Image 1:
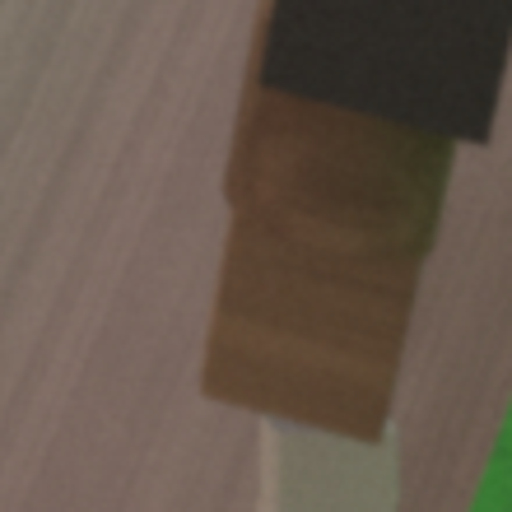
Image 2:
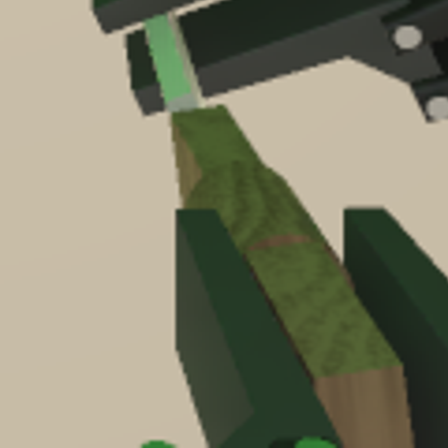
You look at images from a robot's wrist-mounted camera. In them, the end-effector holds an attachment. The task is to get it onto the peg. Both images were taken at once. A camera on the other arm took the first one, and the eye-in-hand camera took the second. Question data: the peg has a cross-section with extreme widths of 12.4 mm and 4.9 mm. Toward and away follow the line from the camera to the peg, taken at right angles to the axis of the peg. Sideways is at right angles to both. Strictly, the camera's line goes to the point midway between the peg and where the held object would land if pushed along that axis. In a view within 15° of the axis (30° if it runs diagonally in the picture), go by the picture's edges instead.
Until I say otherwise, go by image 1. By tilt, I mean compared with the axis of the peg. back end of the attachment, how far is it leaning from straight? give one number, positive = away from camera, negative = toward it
-6°
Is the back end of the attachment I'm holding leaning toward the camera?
Yes.
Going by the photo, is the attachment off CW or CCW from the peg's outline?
It's off 18° CW.
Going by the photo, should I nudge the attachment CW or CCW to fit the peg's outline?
Nudge it 18° CCW.
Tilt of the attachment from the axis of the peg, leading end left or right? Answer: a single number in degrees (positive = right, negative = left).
-9
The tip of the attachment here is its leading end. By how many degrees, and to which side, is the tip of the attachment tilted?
9° to the left
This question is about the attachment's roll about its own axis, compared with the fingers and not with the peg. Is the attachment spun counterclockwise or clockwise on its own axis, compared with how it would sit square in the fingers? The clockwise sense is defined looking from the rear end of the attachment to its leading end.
counterclockwise
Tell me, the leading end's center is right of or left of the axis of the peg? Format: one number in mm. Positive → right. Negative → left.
-3.9
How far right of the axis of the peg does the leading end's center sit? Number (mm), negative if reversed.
-3.9
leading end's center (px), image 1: [287, 395]
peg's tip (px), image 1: [329, 420]
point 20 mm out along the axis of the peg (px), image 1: [333, 223]
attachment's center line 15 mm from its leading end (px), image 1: [316, 259]
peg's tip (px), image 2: [193, 128]
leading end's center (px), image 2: [204, 159]
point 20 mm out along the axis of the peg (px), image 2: [218, 213]
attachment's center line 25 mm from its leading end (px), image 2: [253, 245]
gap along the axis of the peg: 2.4 mm
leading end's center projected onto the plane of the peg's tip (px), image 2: [201, 149]
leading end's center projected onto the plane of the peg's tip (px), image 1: [287, 419]
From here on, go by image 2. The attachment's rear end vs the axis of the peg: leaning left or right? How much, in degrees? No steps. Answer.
7° right
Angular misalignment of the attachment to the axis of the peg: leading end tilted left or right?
left
